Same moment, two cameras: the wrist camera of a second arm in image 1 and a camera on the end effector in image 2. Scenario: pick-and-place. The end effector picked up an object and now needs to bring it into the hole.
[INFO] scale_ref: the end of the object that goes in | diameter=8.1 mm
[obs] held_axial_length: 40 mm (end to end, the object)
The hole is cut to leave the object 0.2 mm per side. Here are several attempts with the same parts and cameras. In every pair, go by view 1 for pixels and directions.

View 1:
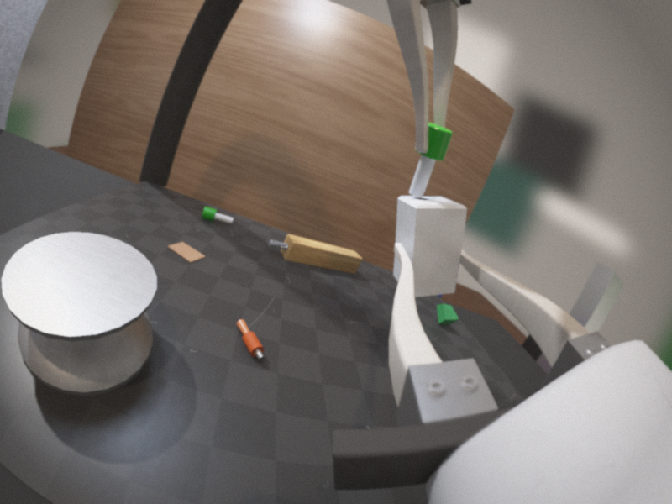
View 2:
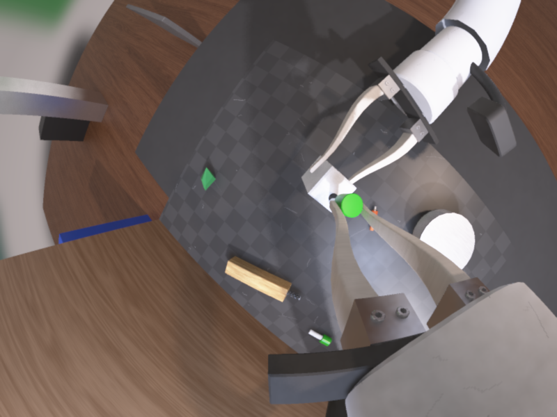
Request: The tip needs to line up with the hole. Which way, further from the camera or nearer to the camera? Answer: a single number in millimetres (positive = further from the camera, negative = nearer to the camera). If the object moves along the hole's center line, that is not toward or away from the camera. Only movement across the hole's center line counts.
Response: -2

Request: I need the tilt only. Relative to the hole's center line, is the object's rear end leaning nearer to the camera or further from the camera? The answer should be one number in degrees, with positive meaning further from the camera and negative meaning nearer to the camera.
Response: -13

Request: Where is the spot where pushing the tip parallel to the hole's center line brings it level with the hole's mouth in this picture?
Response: (415,197)

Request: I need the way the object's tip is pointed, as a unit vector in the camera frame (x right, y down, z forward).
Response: [-0.18, 0.78, 0.61]

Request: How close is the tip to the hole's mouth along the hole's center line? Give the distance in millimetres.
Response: 2 mm

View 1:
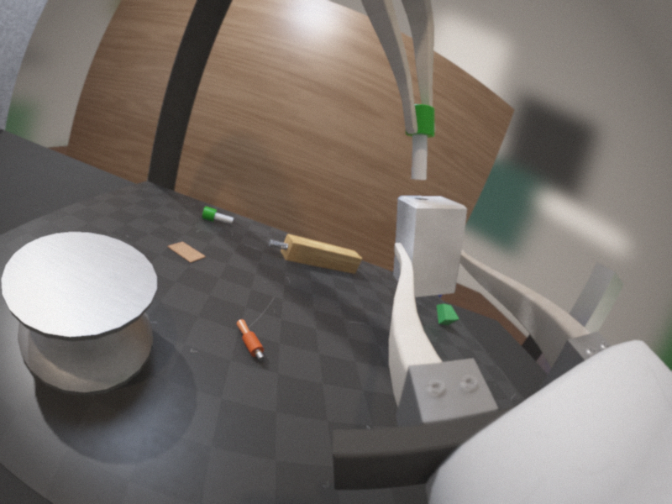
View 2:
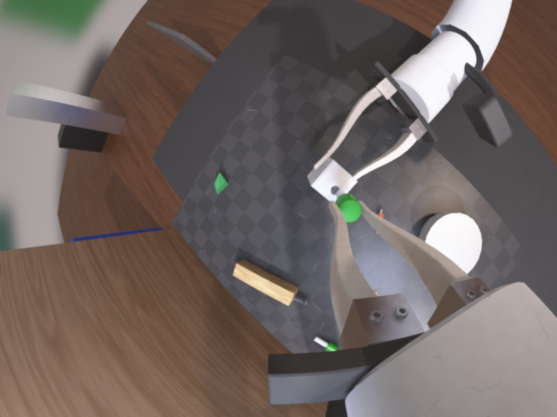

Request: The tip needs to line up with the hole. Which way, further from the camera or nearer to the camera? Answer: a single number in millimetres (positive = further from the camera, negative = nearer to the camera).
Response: 2

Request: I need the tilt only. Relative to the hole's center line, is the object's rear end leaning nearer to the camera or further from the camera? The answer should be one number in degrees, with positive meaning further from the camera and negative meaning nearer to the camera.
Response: 4

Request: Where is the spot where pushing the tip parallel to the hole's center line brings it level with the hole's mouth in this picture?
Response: (417,199)

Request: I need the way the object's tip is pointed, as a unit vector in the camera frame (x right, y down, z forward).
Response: [-0.01, 0.96, 0.29]

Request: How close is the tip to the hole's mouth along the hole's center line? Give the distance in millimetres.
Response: 11 mm

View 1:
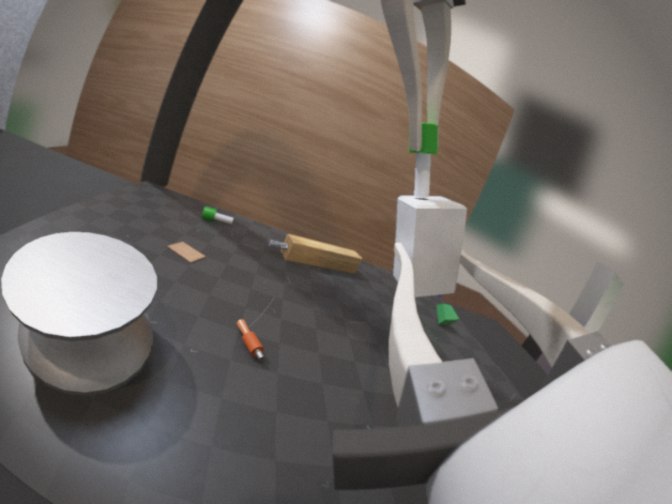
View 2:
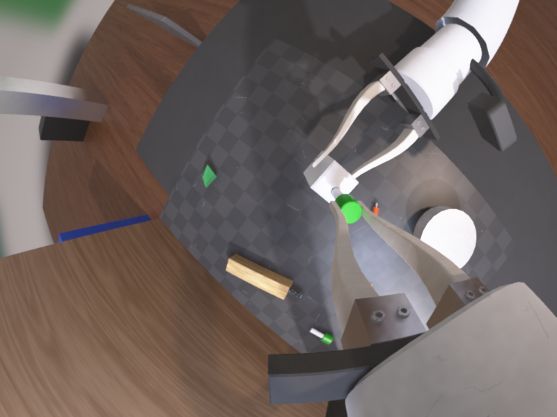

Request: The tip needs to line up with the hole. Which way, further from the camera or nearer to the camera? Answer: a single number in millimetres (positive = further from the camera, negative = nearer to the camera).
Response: 0

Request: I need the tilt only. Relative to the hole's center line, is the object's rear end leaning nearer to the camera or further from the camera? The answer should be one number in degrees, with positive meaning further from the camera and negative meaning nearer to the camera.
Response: 0

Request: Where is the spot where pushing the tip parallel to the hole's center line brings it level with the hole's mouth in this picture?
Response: (421,198)

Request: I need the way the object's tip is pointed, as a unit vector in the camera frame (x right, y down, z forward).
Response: [0.01, 0.94, 0.35]

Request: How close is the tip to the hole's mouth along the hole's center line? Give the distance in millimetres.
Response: 1 mm
